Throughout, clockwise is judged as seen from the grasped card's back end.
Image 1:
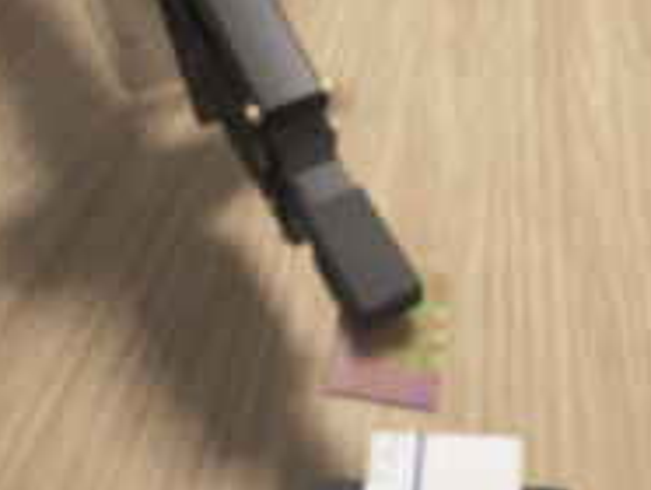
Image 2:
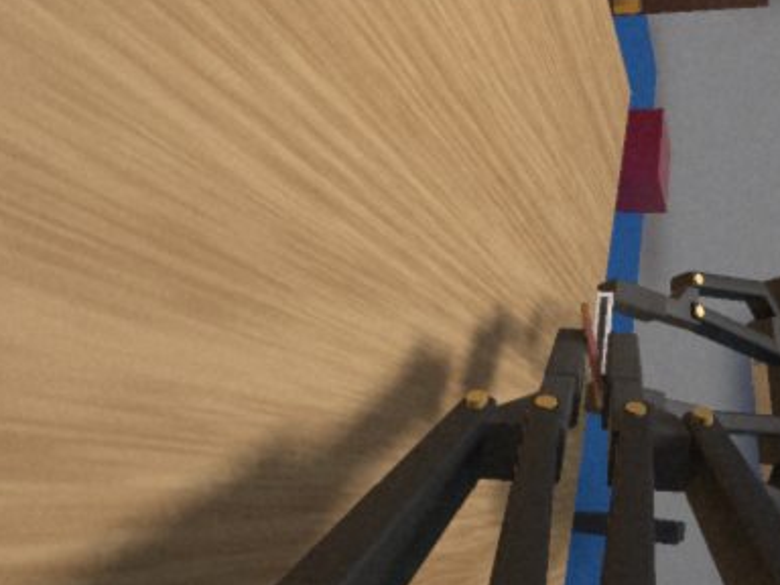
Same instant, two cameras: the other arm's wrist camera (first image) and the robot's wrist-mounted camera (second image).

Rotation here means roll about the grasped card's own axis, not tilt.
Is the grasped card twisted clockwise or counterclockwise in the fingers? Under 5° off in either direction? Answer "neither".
counterclockwise
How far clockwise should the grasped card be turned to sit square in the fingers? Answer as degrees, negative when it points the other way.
19
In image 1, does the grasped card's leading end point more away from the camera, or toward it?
toward
